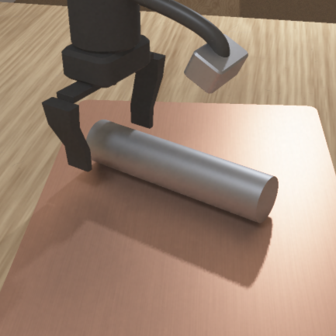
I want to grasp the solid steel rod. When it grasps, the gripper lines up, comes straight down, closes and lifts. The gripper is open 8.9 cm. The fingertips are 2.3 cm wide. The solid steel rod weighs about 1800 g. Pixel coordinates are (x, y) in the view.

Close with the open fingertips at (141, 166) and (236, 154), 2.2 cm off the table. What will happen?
A finger hits the solid steel rod on the way in.
